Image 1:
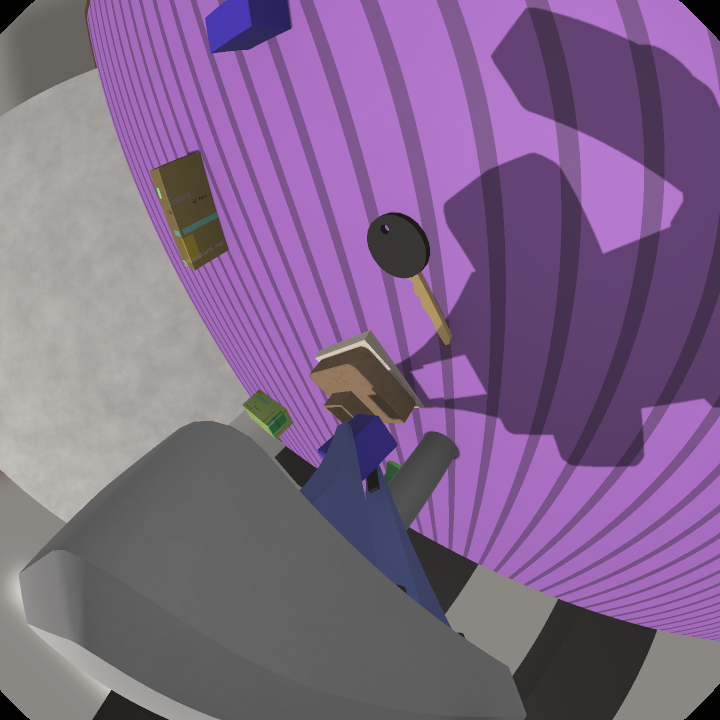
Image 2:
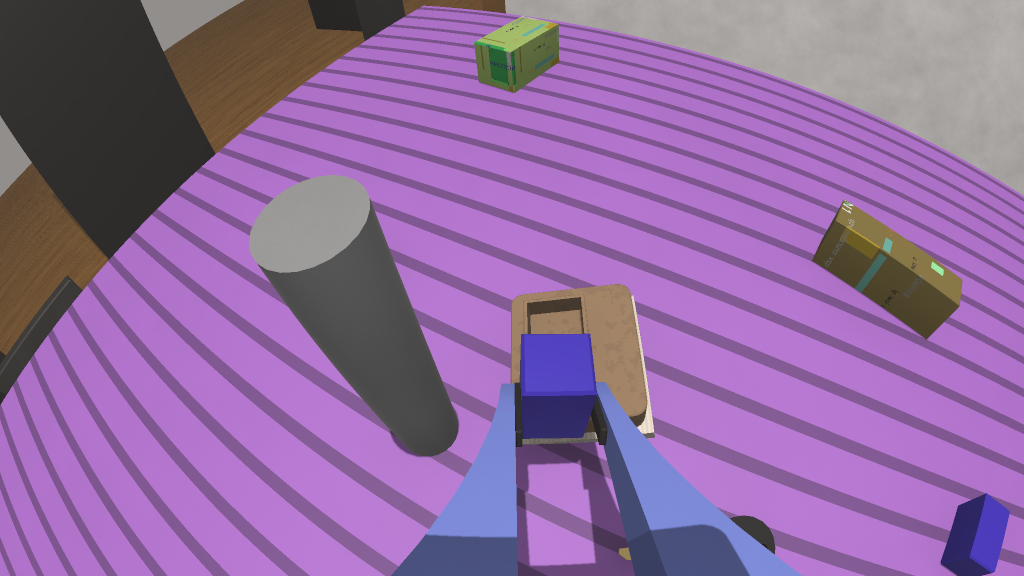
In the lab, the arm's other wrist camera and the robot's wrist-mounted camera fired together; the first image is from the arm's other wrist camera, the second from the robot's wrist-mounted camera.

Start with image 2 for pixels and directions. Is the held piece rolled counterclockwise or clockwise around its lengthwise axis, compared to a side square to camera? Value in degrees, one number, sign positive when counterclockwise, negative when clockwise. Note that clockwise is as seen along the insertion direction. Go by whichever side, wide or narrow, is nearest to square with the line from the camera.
11
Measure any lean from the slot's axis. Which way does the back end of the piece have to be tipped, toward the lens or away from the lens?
Toward the lens
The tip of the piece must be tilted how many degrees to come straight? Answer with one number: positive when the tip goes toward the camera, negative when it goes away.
-2°
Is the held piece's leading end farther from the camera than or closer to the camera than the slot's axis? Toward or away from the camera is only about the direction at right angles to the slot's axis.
closer
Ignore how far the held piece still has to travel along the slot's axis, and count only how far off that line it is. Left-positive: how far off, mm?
9 mm
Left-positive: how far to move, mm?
-9 mm
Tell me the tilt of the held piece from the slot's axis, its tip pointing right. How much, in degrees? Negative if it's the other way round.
-12
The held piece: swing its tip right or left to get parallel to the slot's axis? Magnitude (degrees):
12 deg right
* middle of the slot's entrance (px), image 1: (344, 417)
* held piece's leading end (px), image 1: (378, 428)
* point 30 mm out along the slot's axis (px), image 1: (316, 456)
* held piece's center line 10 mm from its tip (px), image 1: (365, 440)
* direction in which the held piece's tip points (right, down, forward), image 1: [0.70, -0.57, 0.44]
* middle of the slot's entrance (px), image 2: (555, 323)
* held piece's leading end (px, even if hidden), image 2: (550, 411)
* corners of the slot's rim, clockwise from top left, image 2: (526, 302), (580, 297), (585, 344), (527, 350)
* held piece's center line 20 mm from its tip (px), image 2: (555, 381)
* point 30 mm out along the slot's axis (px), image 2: (544, 274)
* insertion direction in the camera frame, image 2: [0.19, 0.59, 0.79]
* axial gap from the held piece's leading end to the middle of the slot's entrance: 4 mm
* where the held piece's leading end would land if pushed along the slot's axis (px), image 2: (551, 415)
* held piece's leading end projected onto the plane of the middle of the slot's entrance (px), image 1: (381, 422)
